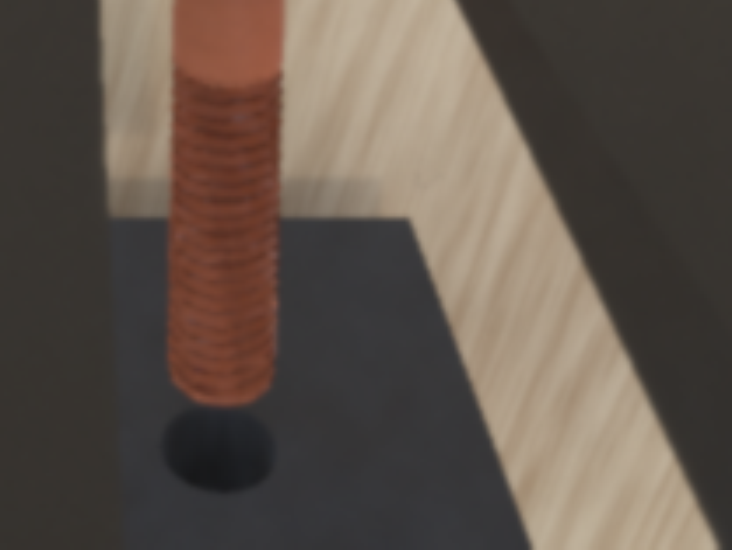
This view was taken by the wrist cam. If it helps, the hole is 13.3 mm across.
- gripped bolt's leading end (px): [221, 370]
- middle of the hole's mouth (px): [218, 447]
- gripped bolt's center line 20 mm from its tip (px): [224, 213]
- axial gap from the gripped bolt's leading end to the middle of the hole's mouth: 10 mm
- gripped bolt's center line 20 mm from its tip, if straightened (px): [225, 213]
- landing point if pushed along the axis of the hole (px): [218, 447]
